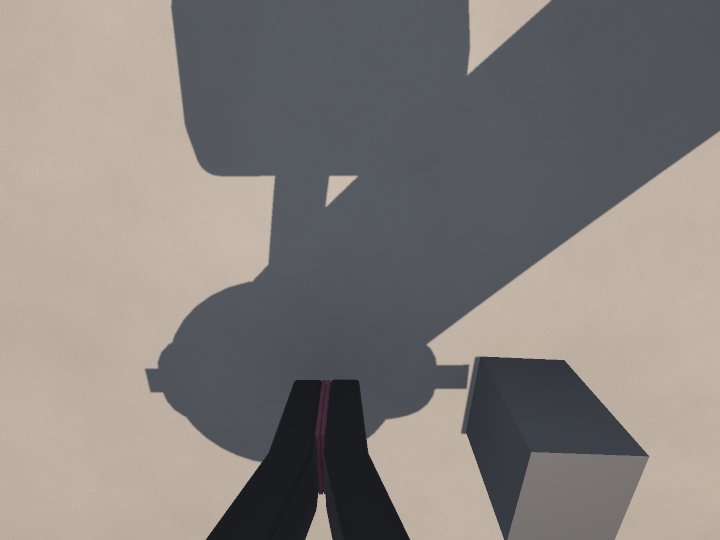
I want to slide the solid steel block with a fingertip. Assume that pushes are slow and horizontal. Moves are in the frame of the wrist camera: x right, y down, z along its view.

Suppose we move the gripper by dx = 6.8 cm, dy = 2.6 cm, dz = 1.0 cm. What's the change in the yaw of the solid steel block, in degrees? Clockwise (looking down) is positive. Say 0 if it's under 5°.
-47

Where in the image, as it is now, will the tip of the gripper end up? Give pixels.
[531, 474]

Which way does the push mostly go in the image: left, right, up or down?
right

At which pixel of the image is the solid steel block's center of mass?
[538, 441]

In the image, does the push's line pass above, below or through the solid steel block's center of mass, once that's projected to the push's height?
Below it
